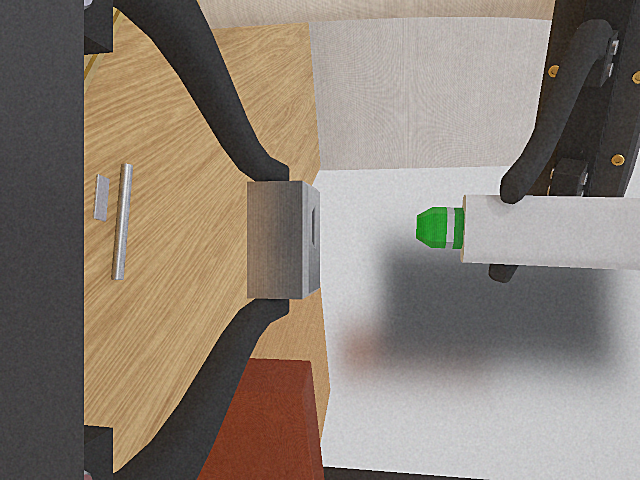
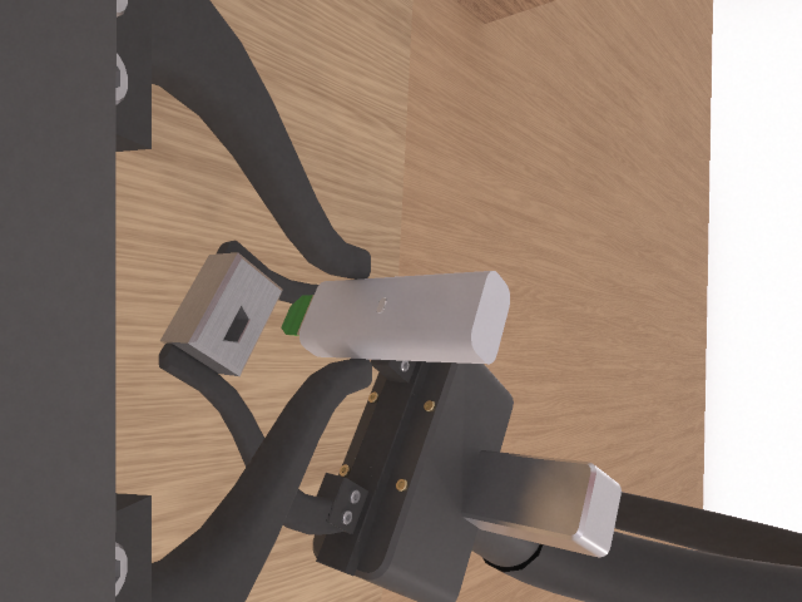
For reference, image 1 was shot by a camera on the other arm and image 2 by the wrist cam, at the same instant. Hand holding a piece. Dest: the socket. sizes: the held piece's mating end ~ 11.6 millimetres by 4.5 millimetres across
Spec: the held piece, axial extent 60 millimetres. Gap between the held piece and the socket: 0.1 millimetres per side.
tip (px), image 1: (416,226)
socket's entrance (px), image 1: (313,227)
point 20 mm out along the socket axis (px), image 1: (386,226)
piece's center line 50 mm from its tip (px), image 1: (611,233)
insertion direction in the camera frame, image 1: [-0.98, 0.00, 0.18]
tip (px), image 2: (288,319)
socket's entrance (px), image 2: (238,326)
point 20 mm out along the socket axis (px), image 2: (282,328)
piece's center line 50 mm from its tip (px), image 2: (449,317)
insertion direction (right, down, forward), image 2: [-0.77, 0.00, 0.64]
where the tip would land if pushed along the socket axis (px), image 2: (225,317)
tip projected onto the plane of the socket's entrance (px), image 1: (317,227)
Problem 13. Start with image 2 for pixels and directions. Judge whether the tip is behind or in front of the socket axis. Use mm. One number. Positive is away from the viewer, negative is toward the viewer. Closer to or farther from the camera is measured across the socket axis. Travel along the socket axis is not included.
-4.8
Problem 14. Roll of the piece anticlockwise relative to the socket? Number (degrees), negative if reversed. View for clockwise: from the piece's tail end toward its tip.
1.3
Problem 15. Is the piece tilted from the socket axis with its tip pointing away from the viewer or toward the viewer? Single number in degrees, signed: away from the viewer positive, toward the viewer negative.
-1.8
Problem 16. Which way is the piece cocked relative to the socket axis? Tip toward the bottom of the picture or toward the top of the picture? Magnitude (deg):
down, 1.6°
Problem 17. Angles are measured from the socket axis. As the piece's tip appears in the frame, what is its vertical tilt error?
Tip tilted down
